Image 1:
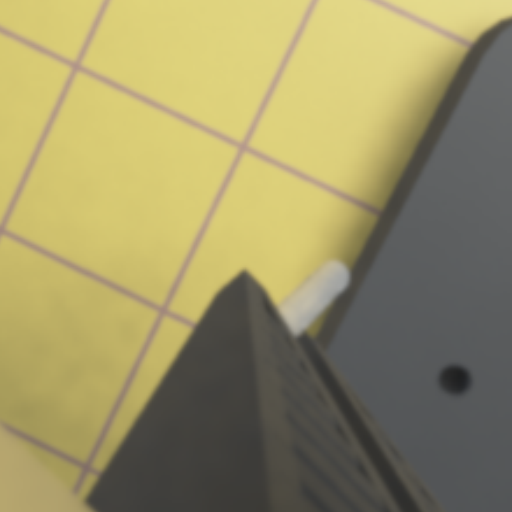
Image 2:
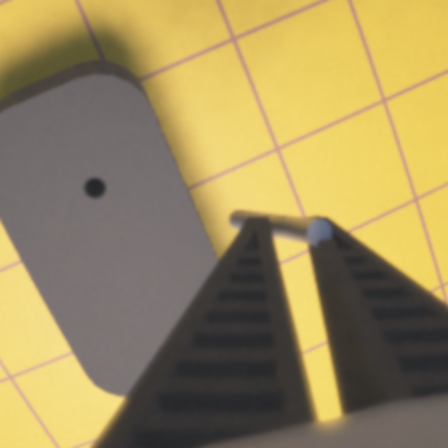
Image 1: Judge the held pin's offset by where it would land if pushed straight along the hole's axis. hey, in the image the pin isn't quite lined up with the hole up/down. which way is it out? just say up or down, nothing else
up
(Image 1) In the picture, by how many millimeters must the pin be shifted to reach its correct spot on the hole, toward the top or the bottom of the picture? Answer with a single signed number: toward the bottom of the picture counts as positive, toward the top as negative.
+20.3 mm
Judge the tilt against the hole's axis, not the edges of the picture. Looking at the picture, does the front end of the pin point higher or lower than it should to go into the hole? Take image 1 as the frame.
higher
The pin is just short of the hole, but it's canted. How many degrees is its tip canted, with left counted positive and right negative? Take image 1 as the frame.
-19.5°
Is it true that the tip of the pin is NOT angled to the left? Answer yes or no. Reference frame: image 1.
yes
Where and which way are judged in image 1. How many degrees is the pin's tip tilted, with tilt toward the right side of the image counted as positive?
19.5°
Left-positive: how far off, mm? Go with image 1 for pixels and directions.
19.1 mm
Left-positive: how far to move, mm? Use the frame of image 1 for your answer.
-19.1 mm
